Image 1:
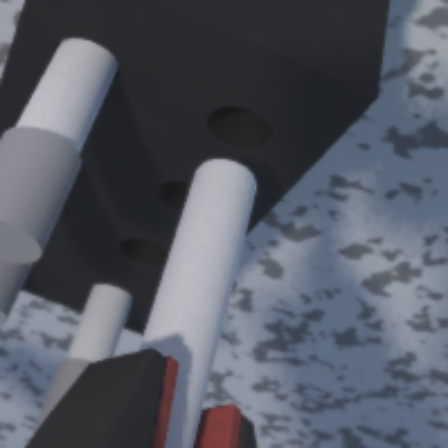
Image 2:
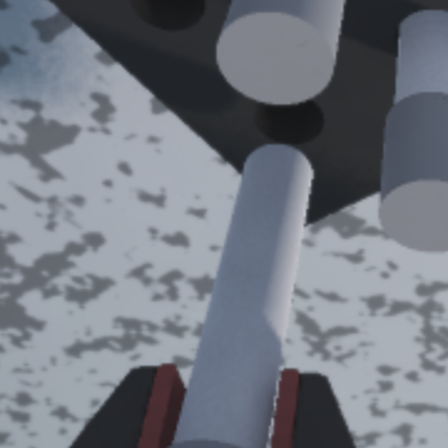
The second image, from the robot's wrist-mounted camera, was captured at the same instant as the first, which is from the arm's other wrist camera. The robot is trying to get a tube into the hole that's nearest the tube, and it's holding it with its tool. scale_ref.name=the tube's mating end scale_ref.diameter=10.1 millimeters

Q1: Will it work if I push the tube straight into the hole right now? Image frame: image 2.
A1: Yes. It's lined up and straight, so slide it straight in.
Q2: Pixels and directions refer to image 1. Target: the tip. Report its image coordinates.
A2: (227, 175)
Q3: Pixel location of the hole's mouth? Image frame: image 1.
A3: (239, 128)
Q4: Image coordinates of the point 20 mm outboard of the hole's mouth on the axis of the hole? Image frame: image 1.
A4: (209, 233)
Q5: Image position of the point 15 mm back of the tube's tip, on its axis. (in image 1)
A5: (203, 261)
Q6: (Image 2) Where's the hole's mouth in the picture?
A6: (288, 118)
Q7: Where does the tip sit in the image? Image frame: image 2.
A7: (279, 166)
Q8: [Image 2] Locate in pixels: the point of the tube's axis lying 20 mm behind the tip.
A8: (255, 281)
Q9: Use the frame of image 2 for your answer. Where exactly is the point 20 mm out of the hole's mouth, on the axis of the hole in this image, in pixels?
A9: (267, 219)
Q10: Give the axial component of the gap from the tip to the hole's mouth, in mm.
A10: 9.8
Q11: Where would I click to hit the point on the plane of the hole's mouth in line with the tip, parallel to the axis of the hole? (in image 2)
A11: (289, 120)
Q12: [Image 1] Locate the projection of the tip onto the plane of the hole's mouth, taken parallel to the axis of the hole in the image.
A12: (241, 127)
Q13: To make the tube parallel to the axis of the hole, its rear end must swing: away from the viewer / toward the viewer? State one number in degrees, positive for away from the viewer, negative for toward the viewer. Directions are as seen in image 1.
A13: 0
